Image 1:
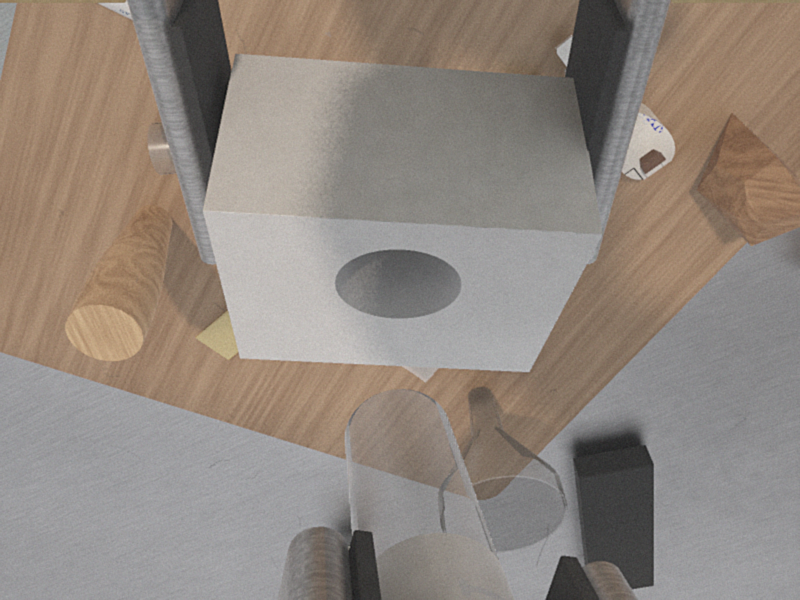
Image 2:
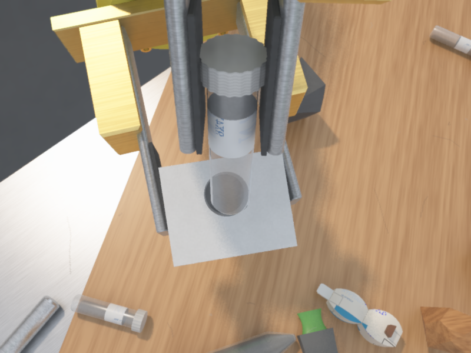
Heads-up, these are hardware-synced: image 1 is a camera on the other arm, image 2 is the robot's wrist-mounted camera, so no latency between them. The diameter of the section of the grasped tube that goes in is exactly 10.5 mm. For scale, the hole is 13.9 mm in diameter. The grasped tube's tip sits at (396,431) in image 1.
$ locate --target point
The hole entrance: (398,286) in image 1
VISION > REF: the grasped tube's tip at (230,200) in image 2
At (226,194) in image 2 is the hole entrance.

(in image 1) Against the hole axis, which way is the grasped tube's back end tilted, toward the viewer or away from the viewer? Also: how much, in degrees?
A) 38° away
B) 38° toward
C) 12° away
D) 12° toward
B

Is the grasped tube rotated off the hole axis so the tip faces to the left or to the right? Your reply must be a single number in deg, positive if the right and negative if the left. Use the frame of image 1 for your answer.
-7

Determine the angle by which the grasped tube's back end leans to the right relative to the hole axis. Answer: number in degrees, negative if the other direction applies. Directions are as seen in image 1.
7

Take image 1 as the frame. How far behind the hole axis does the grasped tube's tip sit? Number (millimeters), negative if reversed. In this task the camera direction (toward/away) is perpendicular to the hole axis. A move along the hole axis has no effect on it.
1.7

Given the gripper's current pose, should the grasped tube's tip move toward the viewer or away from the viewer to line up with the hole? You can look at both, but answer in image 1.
Toward

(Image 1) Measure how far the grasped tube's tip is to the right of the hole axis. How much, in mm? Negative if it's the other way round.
0.1
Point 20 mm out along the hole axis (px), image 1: (394,463)
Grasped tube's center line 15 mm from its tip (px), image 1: (417,528)
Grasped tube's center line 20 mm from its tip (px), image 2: (231,148)
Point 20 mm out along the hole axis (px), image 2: (228,194)
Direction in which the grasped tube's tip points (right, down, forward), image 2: [-0.02, 0.65, 0.76]
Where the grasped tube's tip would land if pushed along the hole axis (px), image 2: (228,199)
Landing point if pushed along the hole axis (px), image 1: (399,294)

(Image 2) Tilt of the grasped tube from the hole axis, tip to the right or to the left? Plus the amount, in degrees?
1° right
